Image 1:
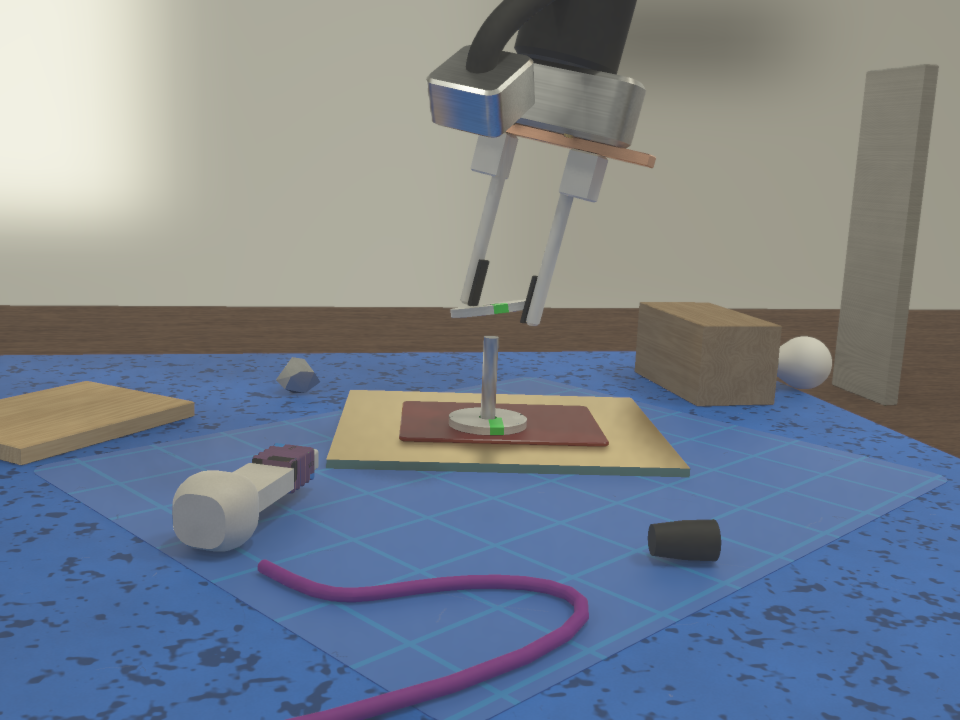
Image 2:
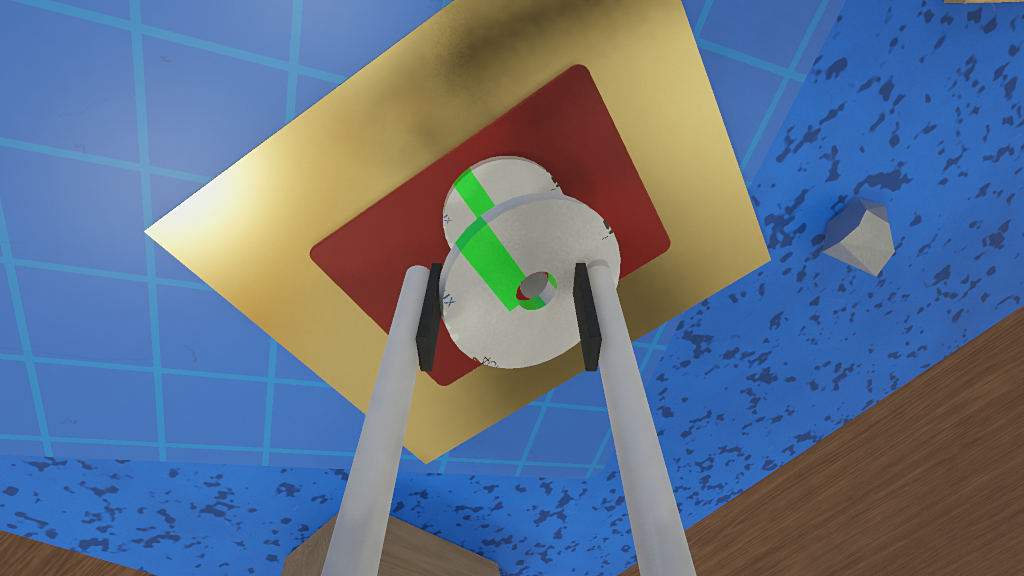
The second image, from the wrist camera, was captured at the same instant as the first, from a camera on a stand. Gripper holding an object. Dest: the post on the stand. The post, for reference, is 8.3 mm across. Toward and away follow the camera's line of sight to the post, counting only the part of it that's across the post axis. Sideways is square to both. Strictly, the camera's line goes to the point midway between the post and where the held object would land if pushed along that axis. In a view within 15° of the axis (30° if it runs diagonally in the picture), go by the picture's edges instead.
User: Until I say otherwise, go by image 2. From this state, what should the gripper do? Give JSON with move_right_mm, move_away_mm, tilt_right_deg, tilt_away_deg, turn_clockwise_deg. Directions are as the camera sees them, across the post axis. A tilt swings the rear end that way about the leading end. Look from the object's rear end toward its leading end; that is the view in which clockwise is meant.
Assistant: {"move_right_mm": 1.0, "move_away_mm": 11.9, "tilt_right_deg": -10, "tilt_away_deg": -5, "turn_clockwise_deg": 0}
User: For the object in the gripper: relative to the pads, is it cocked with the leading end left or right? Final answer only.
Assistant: Left
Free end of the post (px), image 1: [491, 337]
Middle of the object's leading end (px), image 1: [491, 312]
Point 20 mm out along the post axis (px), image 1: [492, 301]
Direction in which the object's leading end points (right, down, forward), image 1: [0.12, 0.99, 0.08]
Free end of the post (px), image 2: [535, 286]
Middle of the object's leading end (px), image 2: [528, 281]
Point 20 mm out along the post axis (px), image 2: [553, 327]
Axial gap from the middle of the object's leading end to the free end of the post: 15.5 mm
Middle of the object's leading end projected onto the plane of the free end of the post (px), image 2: [516, 252]
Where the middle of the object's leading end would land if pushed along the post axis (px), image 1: [490, 340]
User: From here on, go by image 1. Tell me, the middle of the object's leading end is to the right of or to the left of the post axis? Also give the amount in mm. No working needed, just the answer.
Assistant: 0.3 mm left
